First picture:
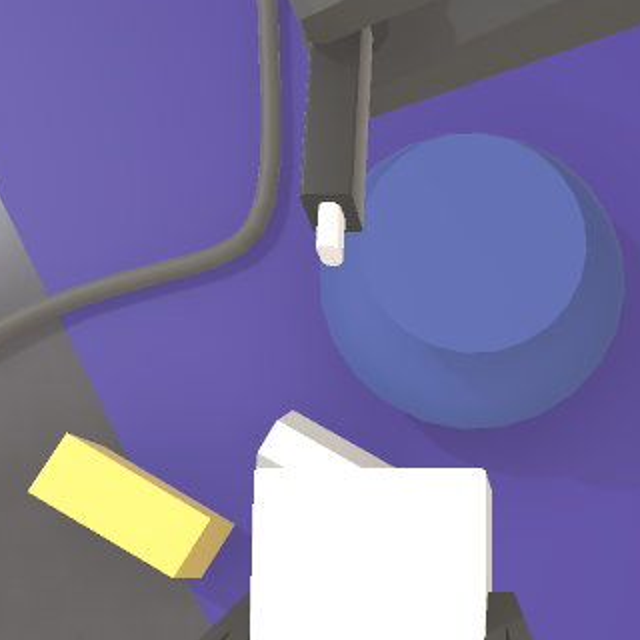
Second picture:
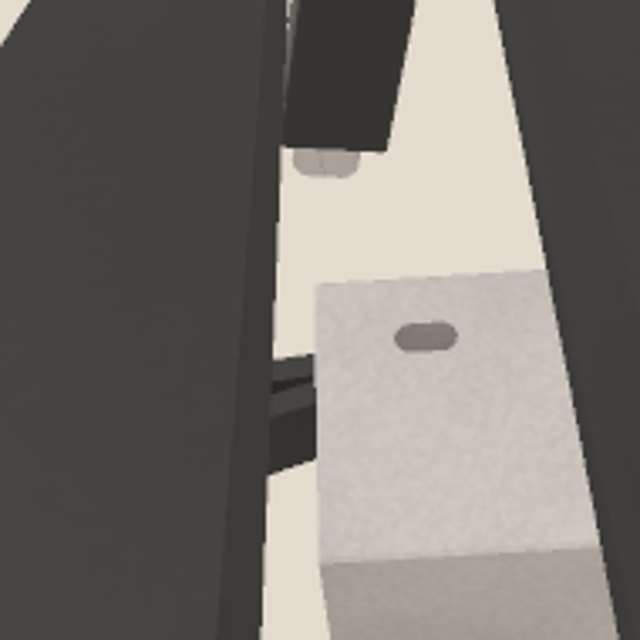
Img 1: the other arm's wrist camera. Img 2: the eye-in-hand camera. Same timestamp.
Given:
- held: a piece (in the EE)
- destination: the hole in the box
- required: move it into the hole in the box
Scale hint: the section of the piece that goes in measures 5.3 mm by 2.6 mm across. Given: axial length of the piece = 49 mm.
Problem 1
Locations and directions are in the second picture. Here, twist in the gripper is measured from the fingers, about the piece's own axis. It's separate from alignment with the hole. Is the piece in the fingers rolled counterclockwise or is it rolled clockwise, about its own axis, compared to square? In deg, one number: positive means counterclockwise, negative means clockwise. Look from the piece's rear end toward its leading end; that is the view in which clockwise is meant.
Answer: 0.0
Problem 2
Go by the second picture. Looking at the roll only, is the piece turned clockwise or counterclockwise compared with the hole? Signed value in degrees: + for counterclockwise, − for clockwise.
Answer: -0.4
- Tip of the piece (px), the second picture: [325, 164]
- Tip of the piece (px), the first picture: [329, 255]
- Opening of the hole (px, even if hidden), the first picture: [327, 476]
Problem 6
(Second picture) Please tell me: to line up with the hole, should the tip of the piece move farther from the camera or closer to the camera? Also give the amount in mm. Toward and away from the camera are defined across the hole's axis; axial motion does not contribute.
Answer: 1 mm farther
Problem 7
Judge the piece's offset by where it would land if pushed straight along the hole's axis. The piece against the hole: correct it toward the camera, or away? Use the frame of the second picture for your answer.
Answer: away
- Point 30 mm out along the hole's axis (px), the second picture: [408, 116]
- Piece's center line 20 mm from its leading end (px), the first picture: [338, 113]
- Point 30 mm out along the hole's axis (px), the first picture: [332, 243]
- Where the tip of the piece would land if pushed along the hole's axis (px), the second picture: [348, 352]
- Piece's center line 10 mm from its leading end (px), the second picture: [339, 80]
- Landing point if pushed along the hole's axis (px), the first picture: [325, 470]
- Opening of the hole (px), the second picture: [425, 337]
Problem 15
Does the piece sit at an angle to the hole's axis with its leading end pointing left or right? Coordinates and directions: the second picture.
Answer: Left
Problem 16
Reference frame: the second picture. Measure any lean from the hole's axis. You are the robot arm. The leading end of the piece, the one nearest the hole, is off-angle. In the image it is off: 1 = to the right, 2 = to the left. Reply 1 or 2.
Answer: 2
